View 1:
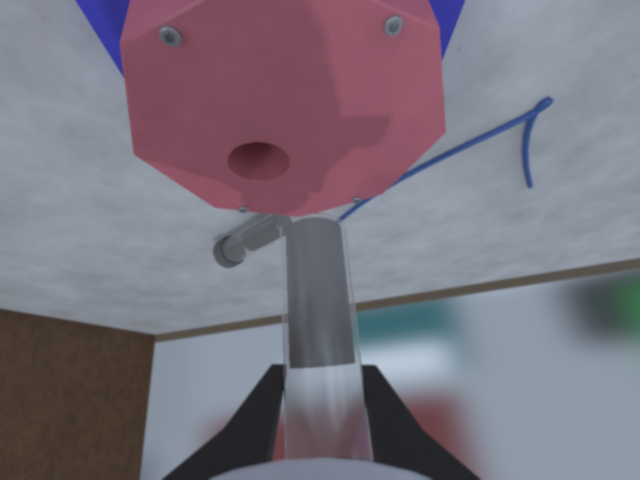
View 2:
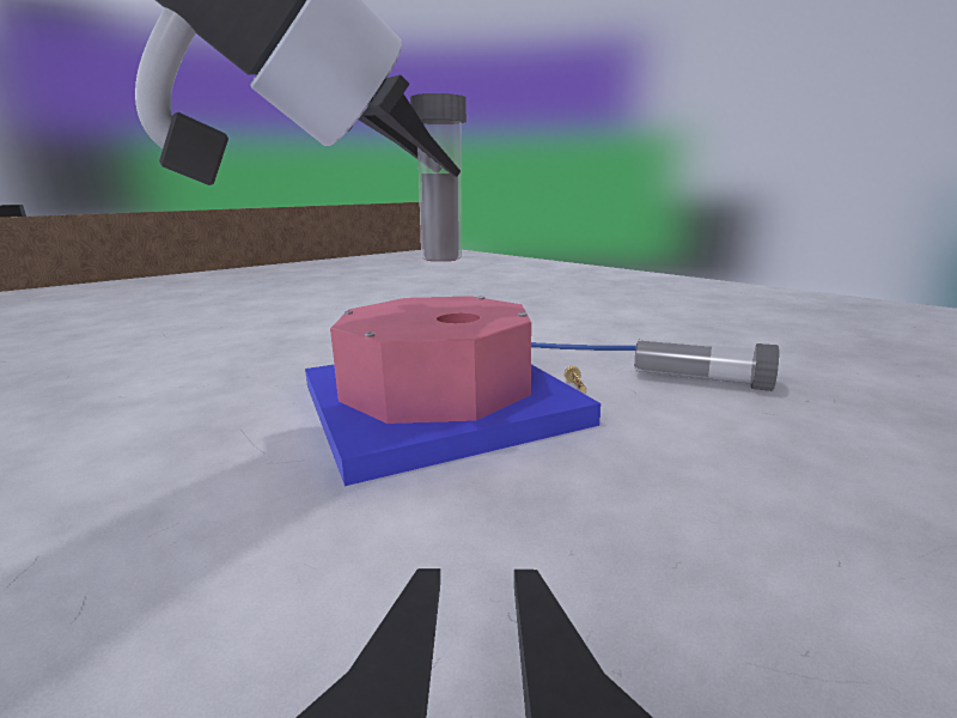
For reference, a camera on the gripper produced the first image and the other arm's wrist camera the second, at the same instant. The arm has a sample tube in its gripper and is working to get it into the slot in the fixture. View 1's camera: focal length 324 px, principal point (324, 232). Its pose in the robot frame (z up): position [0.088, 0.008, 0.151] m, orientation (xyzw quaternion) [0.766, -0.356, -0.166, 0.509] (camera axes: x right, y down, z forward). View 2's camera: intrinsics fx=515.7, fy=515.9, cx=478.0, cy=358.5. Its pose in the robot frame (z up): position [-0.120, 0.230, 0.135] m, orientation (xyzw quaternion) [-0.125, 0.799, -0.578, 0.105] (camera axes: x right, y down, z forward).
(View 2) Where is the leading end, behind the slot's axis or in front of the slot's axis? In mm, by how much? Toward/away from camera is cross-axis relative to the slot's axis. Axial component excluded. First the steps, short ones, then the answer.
View 2: leading end at (441, 258), slot at (458, 318)
View 1: leading end at (313, 226), slot at (259, 163)
Let g be the gap along the axis, d the offset away from view 2's camera, and s the offset to the right in view 2
s ≈ -8.8 mm
In view 2 it looks 37.2 mm out along the axis: 0.97 g + 0.23 d = 37.2
In view 1 it looks 19.9 mm across the axis (right is positive): 0.98 d - 0.22 s = 19.9
Solving: g = 34.0 mm, d = 18.3 mm
So: 18.3 mm behind
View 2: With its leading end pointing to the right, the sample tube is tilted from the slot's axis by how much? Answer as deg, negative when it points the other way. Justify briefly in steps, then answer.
Leading end at (441, 258)
50 mm back along its center line: (439, 173)
If it were straight, that would be at (437, 173)
The difference has a component of 2.1 px to the right
At about 1.69 px/mm, that's 2.1 / 1.69 = 1.2 mm
Its rear end leans asin(1.2 / 50) = 1° that way, so its leading end points to the left
So: -1
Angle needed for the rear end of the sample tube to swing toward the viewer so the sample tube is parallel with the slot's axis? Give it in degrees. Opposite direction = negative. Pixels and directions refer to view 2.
-1
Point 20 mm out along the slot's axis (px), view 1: (260, 202)
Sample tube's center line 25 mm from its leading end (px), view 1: (317, 289)
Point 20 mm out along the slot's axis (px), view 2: (457, 285)
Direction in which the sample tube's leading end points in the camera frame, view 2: [0.00, 0.94, 0.33]
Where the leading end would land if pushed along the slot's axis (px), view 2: (443, 311)
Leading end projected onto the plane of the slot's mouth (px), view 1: (305, 157)
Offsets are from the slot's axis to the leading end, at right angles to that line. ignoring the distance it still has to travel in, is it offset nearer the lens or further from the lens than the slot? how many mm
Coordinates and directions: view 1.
nearer the lens, 2.8 mm
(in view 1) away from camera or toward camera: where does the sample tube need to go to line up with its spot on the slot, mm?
away from camera, 2.8 mm
